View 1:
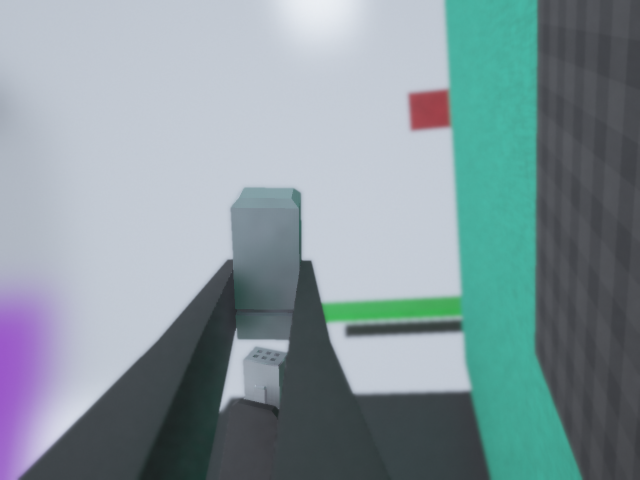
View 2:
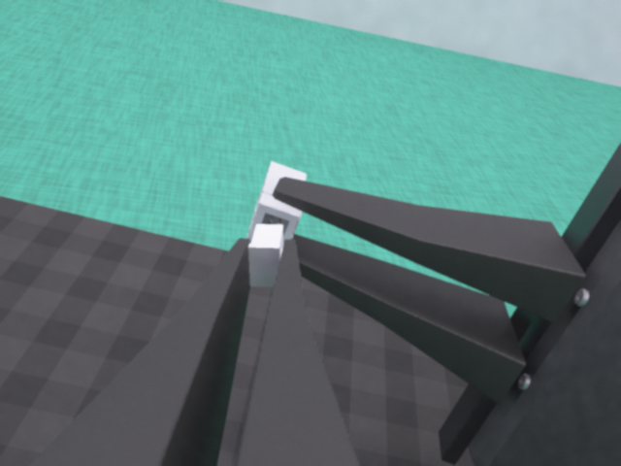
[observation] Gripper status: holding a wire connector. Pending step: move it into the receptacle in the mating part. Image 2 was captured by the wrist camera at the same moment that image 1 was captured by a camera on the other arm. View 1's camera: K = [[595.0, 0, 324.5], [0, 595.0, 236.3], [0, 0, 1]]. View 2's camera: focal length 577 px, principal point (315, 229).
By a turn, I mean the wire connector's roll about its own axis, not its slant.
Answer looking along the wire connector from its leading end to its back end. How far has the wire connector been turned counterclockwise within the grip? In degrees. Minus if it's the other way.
0
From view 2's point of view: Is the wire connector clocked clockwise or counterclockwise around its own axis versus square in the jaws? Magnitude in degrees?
0 degrees
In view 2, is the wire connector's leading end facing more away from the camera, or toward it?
away
